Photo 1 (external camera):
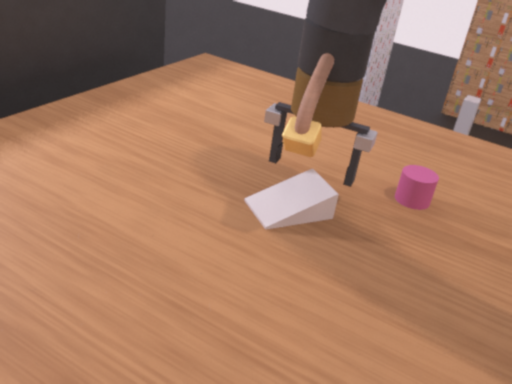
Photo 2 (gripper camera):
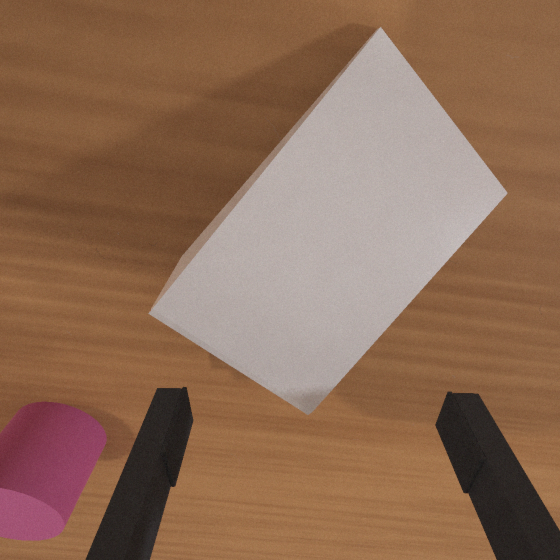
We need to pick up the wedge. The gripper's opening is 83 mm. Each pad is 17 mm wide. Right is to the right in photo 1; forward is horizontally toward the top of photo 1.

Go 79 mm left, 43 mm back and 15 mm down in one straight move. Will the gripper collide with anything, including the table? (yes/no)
yes
